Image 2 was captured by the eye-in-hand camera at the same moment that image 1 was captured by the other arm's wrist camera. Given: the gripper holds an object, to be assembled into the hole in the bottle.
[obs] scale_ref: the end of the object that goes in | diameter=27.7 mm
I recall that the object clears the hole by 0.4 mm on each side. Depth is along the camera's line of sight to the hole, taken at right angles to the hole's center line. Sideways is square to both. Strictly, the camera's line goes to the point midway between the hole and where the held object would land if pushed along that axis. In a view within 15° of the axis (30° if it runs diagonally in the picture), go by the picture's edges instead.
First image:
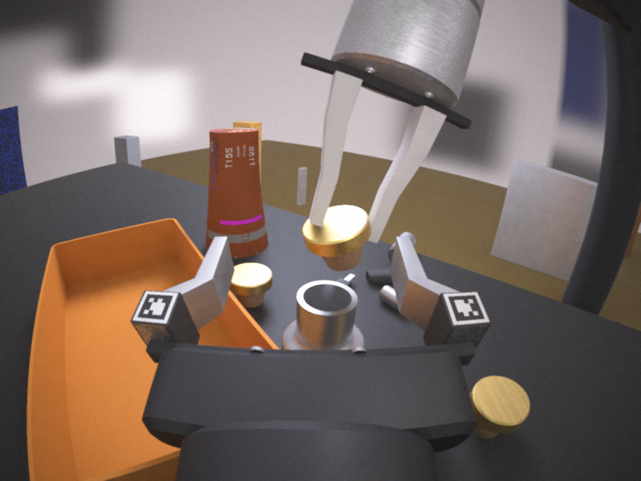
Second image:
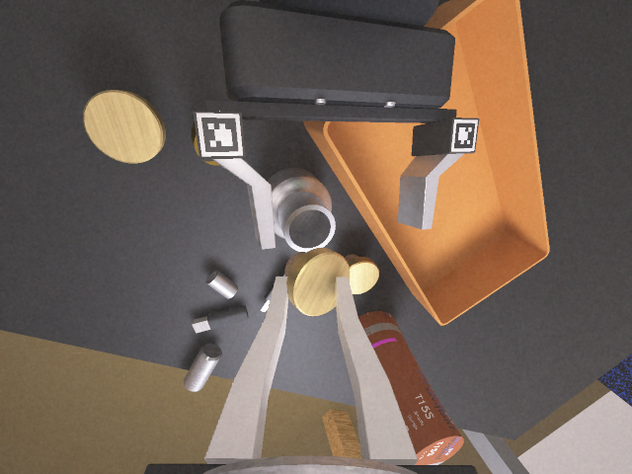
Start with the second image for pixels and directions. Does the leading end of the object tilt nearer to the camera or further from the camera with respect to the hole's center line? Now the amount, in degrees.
Further, 2°

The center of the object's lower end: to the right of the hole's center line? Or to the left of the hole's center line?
Left

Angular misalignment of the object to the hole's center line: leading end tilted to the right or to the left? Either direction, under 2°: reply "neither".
Left

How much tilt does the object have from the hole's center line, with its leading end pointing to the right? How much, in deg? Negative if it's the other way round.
-20

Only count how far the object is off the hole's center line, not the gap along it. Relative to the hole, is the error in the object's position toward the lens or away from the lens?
Away from the lens

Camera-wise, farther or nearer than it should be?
Farther
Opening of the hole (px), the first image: (327, 296)
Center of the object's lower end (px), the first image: (344, 259)
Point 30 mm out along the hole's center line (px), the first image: (331, 250)
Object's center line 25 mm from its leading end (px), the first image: (335, 225)
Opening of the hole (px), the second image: (310, 229)
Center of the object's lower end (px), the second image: (300, 268)
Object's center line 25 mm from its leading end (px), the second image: (322, 284)
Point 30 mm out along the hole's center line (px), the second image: (323, 253)
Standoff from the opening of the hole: 15.0 mm
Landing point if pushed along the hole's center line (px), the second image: (295, 255)
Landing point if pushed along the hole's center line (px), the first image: (342, 280)
